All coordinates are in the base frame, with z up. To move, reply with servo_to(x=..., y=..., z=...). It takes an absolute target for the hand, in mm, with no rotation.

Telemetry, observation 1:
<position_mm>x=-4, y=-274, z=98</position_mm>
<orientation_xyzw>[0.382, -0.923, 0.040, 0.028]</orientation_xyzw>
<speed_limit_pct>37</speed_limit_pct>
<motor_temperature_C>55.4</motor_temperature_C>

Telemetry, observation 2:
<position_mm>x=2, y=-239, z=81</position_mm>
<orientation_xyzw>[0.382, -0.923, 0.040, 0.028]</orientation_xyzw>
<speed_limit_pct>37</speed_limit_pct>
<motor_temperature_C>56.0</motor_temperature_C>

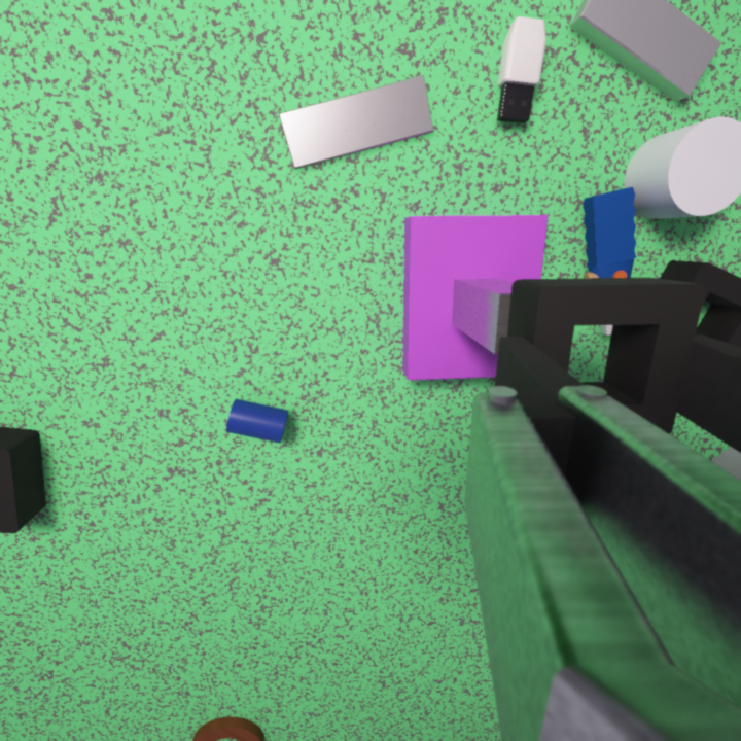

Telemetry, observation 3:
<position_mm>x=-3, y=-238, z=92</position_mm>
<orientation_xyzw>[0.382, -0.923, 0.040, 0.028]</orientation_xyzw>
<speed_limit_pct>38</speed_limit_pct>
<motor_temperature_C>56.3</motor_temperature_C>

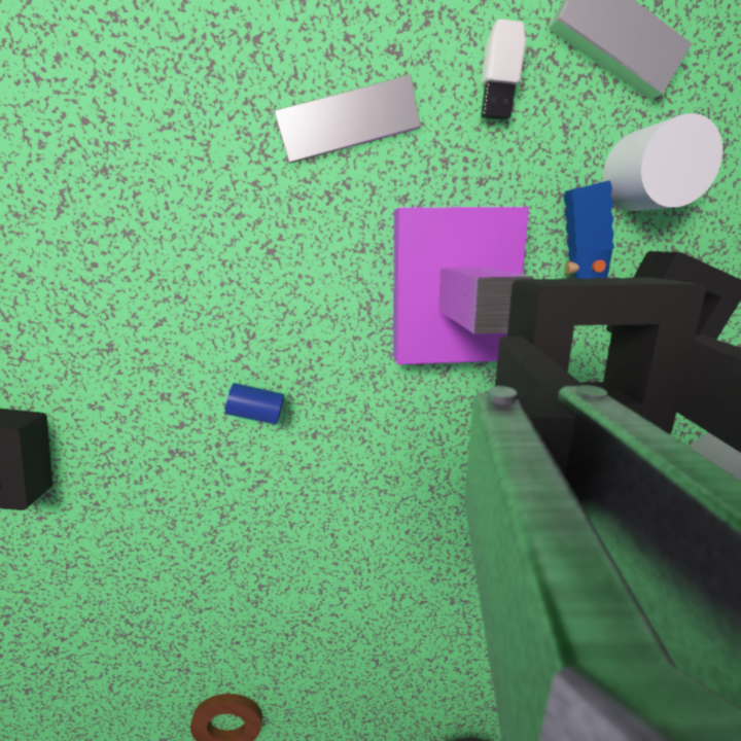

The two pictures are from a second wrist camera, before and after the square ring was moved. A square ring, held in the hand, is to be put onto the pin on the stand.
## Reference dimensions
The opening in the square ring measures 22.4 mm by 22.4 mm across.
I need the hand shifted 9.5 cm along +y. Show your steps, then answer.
Now at x=-3, y=-238, z=92
Move by x=0, y=95, z=0
x: -3 + 0 = -3
y: -238 + 95 = -143
z: 92 + 0 = 92
So: servo_to(x=-3, y=-143, z=92)
